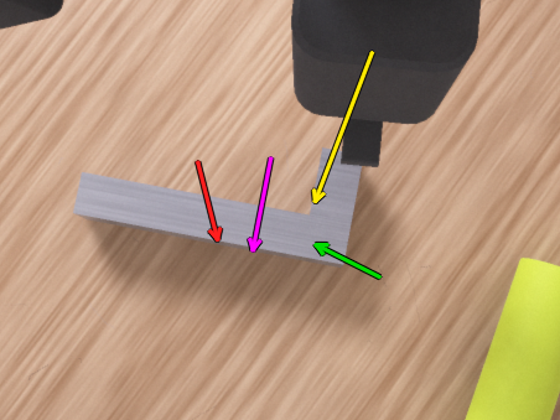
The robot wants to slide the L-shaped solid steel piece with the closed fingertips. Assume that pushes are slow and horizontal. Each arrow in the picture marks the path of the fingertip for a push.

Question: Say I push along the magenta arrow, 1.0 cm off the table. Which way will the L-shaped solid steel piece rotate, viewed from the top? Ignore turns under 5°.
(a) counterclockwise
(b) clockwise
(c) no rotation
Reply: b

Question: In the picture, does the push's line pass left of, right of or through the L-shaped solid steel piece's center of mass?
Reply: Right of it

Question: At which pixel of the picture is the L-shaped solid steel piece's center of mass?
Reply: (239, 214)
